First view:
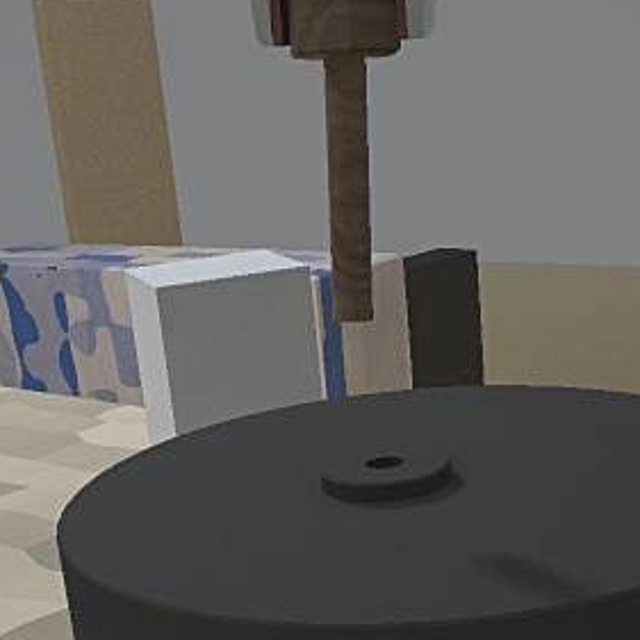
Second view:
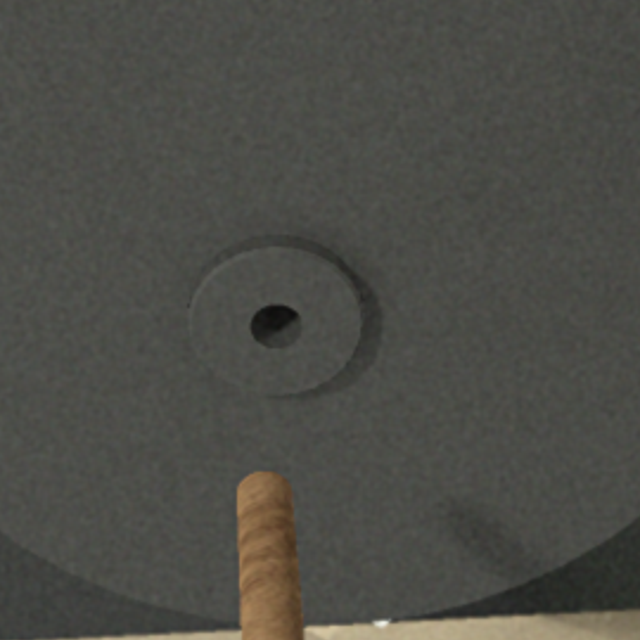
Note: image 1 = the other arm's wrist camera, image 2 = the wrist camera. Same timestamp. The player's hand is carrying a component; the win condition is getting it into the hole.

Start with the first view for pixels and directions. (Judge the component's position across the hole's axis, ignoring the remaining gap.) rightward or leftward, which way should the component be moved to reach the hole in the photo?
rightward
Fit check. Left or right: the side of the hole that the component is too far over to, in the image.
Left
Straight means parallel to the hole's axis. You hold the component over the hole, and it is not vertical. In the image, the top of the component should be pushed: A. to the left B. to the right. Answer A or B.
A
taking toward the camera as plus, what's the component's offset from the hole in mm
+4 mm
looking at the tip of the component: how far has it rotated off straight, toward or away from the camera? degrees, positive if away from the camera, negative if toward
-3°
